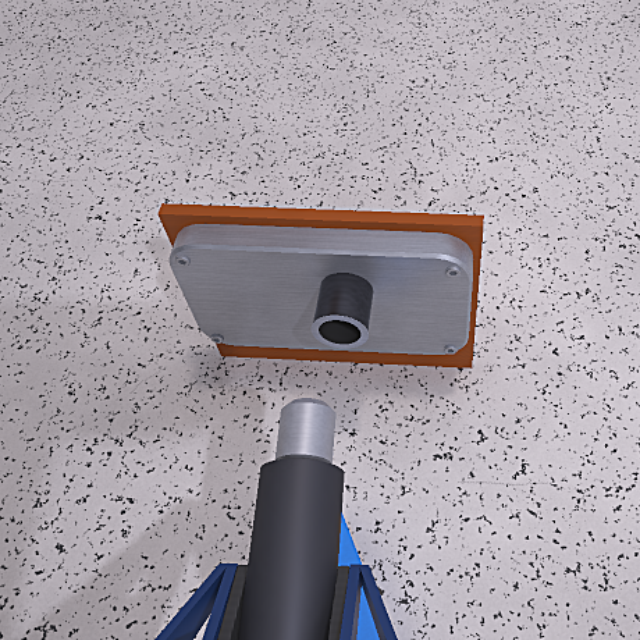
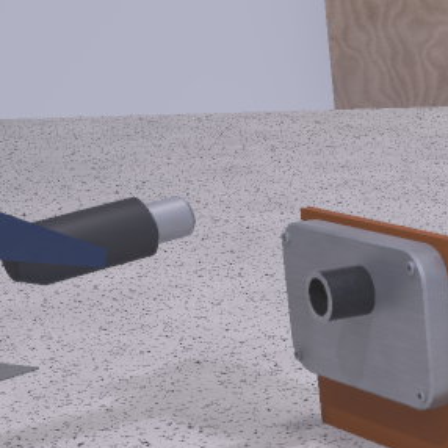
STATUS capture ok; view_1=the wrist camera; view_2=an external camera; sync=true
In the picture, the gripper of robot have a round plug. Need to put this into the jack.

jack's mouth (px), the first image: (339, 332)
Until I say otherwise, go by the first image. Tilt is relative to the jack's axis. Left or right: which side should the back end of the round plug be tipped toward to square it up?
Left
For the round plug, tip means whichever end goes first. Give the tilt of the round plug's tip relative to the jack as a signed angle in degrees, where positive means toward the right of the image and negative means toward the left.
-4°
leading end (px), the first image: (309, 405)
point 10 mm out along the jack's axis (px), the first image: (334, 363)
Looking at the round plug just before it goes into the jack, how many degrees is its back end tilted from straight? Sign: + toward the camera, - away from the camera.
-6°
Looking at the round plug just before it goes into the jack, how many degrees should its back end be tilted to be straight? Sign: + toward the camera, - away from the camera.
+6°
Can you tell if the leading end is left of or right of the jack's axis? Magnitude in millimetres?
4 mm left
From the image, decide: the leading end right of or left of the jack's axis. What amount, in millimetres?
4 mm left
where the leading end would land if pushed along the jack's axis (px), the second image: (312, 199)
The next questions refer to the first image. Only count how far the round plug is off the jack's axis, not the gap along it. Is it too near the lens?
Yes
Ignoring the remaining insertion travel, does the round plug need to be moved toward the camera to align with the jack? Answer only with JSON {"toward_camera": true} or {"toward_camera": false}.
{"toward_camera": false}
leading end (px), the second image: (187, 214)
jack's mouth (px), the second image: (318, 297)
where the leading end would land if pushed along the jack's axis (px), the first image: (335, 263)
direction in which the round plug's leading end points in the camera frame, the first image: [0.01, -0.87, 0.50]
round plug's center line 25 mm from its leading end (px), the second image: (105, 236)
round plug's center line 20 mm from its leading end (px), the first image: (299, 502)
